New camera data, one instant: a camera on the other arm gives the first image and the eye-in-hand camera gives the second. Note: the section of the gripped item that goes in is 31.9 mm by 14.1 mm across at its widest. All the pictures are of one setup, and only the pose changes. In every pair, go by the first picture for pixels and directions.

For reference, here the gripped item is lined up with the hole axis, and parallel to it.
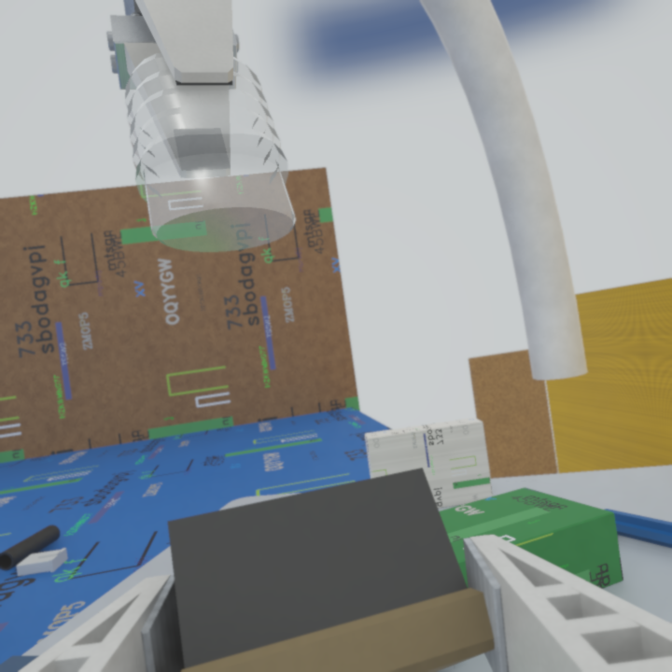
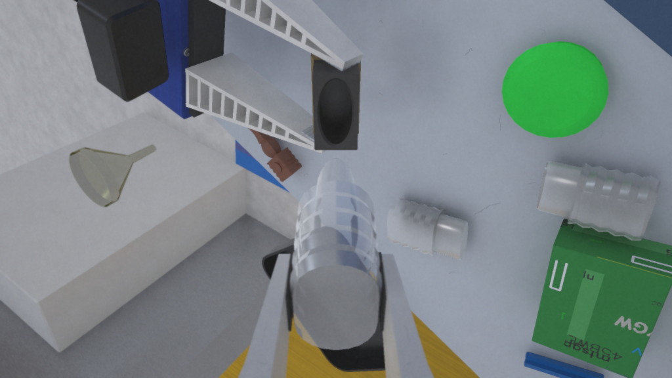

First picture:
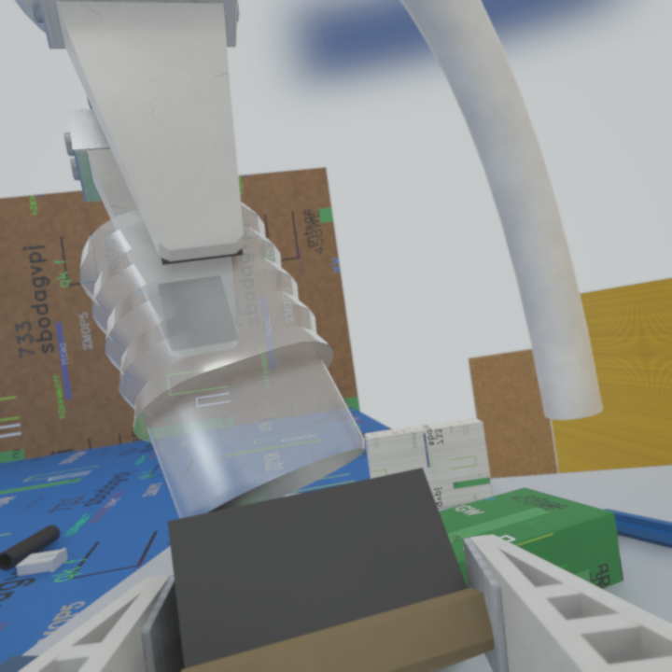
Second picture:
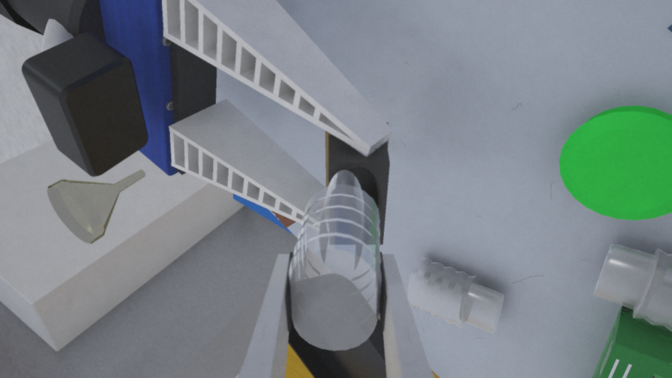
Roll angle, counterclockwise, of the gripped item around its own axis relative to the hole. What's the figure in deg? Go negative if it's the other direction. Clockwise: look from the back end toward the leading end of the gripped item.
0
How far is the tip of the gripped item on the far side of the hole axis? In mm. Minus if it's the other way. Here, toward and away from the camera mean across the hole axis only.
-5.2
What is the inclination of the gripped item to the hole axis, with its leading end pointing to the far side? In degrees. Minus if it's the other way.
6
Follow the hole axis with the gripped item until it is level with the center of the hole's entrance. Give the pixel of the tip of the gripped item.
x=287, y=508

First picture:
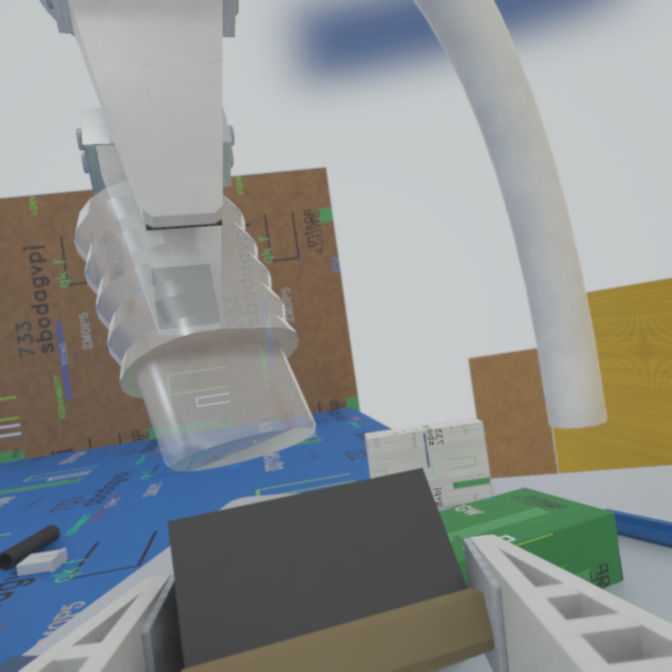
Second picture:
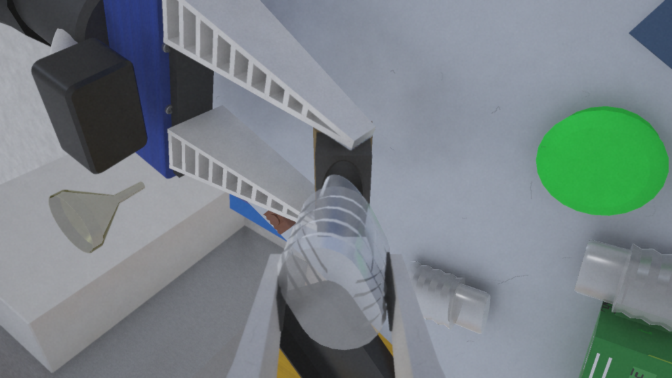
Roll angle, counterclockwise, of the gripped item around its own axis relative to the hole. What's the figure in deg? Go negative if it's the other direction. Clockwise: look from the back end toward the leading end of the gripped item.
27
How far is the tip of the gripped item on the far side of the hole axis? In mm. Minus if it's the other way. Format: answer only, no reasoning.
1.8
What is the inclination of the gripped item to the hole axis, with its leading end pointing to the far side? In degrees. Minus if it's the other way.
9
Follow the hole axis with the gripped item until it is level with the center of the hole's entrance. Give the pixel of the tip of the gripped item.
x=266, y=527

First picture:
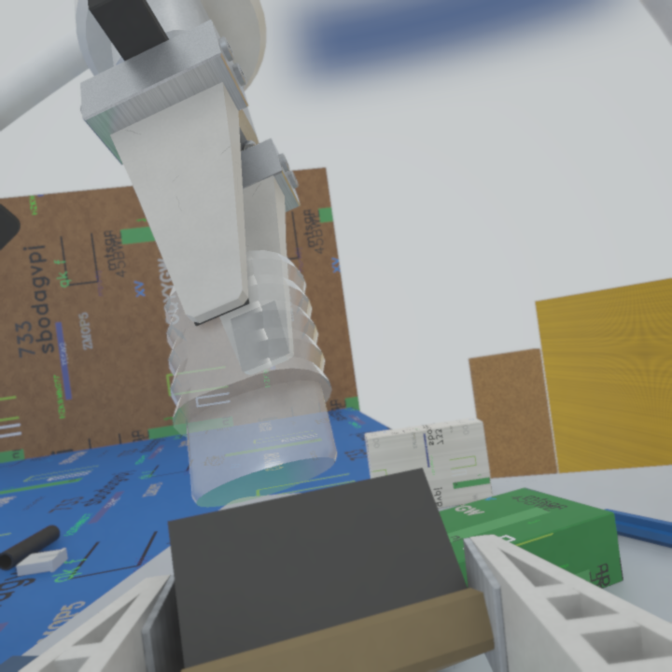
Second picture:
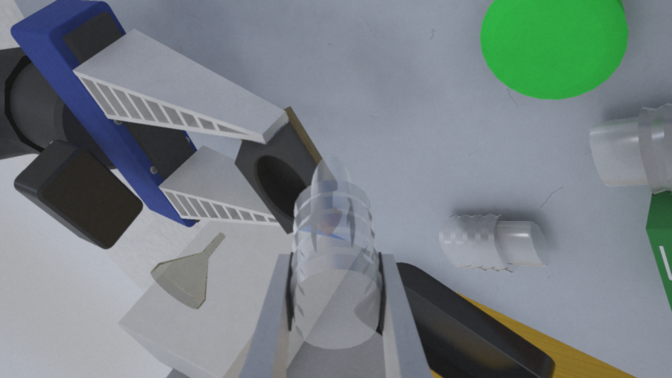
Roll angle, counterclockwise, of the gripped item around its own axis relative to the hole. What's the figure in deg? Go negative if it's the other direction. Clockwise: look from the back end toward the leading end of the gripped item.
-27
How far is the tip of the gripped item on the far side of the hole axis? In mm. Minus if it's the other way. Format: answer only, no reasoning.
20.3
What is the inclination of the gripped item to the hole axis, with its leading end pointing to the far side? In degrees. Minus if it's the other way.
-2
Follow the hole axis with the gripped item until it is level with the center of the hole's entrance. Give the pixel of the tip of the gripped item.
x=280, y=552

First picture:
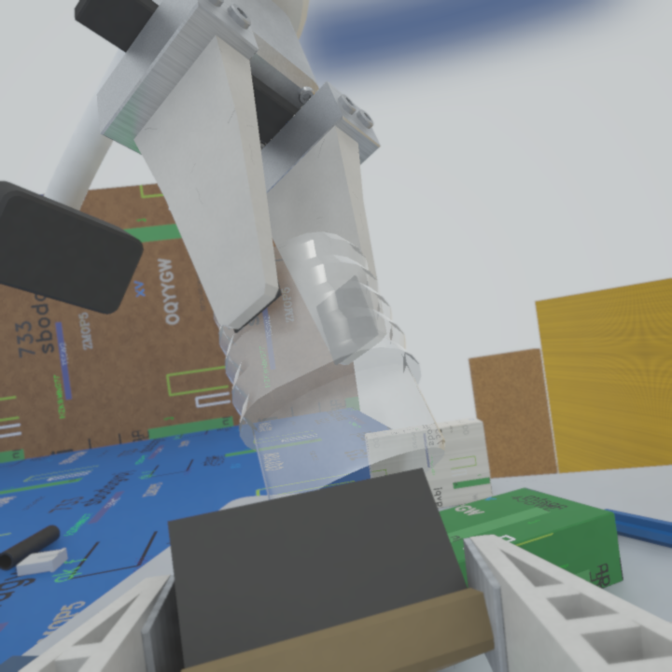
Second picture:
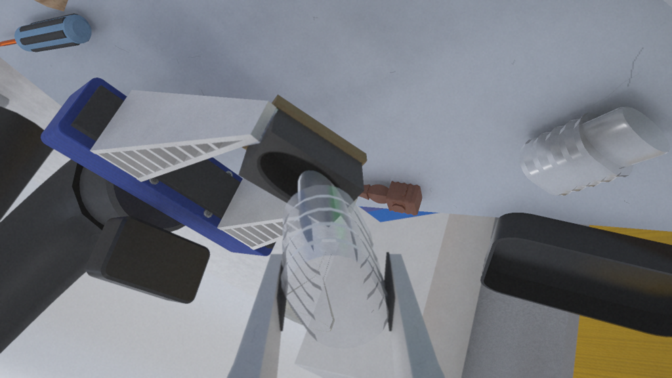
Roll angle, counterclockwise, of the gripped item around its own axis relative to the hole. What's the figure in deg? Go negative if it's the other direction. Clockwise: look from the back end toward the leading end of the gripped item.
-28
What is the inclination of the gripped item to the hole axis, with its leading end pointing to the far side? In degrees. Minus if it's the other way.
-8
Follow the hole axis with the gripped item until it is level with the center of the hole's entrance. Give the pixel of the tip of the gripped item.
x=364, y=497
